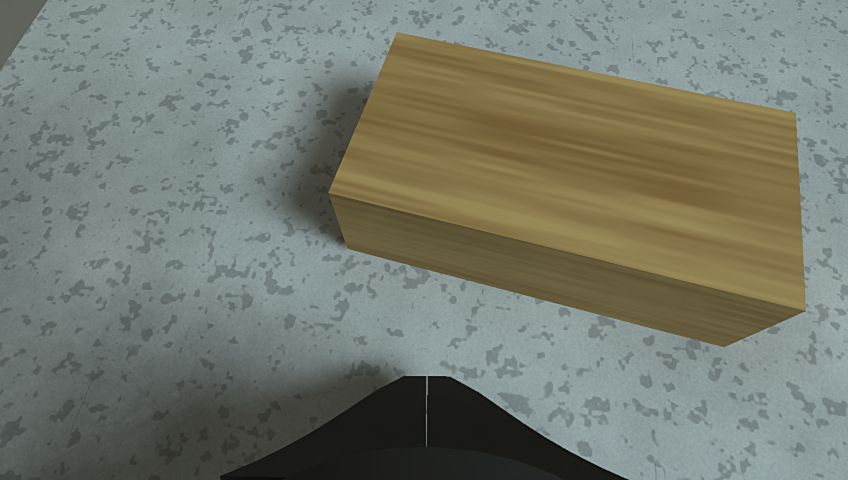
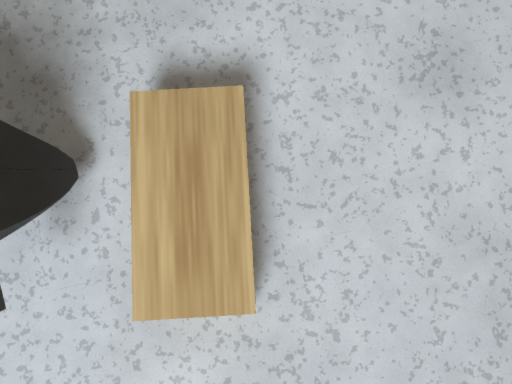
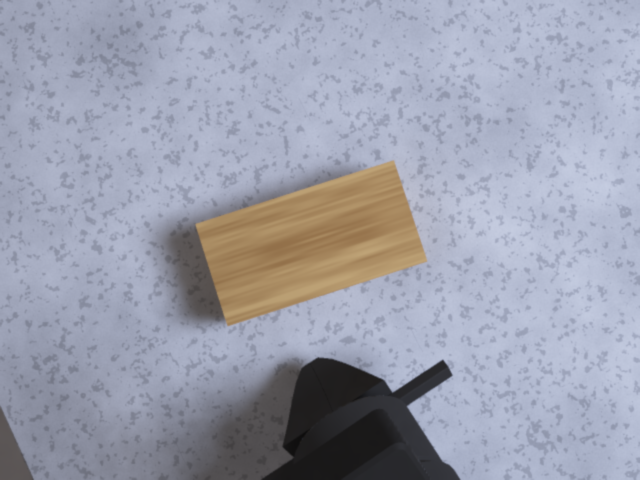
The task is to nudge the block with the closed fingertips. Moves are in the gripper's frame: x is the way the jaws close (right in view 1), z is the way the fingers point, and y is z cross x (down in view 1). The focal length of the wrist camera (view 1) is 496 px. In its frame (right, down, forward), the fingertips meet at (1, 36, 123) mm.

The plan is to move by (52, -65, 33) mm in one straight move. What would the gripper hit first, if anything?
The block

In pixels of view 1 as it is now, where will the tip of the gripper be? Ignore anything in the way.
(628, 102)
